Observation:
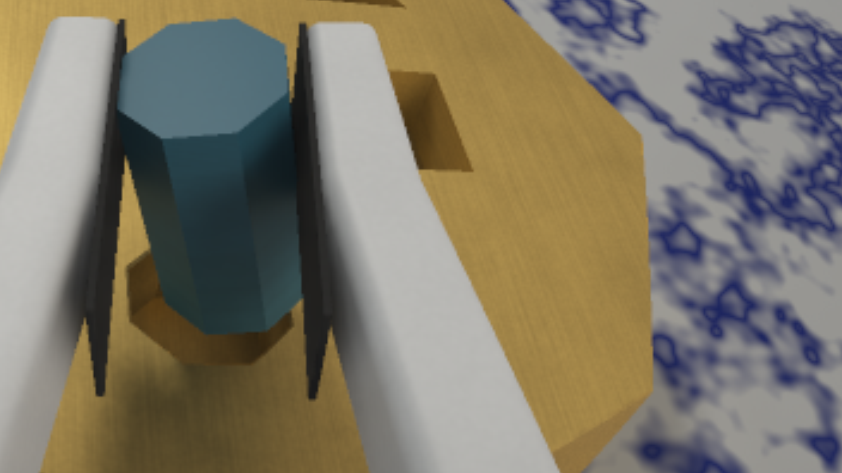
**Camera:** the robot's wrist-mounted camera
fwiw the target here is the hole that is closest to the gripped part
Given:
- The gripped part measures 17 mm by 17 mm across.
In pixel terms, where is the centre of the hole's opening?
[209, 296]

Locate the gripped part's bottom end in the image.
[236, 275]

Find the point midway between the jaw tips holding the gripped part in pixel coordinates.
[211, 68]

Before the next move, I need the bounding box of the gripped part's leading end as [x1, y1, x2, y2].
[165, 220, 307, 334]

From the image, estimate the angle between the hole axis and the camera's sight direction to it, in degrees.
39°

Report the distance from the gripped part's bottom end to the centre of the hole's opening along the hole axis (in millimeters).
5 mm

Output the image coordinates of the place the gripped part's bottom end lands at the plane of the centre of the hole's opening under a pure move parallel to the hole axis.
[228, 299]

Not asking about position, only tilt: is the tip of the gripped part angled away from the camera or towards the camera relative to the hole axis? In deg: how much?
away, 6°

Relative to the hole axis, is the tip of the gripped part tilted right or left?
right

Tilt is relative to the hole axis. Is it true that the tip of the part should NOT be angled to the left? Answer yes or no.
no

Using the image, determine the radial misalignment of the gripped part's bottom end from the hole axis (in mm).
2 mm

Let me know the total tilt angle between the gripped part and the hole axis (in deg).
18°
